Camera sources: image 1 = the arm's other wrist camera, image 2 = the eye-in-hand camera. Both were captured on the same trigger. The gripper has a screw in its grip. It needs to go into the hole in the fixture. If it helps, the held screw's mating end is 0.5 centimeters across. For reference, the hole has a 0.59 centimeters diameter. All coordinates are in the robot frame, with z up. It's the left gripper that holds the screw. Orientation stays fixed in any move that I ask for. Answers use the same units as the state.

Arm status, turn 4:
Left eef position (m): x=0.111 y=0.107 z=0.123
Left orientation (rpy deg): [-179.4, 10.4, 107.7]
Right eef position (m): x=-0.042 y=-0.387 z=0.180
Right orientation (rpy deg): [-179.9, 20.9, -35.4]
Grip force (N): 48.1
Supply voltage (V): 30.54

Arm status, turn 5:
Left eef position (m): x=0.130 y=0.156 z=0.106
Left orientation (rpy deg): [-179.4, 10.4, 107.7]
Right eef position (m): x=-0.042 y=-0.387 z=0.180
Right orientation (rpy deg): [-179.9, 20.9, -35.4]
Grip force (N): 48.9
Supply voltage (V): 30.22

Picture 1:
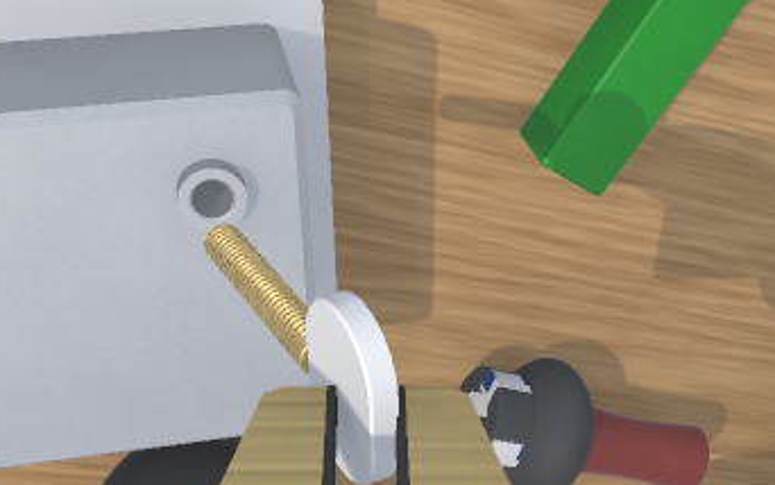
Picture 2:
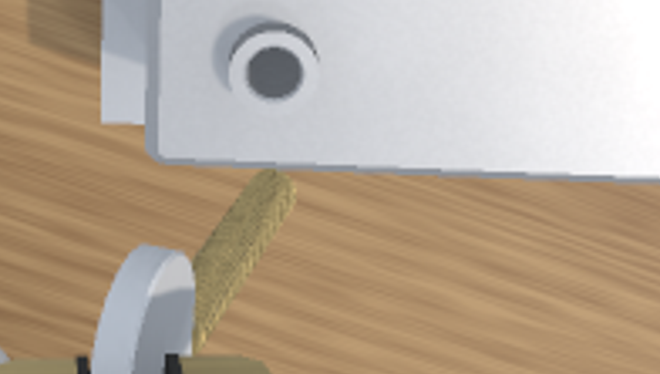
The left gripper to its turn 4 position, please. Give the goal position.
x=0.111 y=0.107 z=0.123
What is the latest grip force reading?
48.9 N
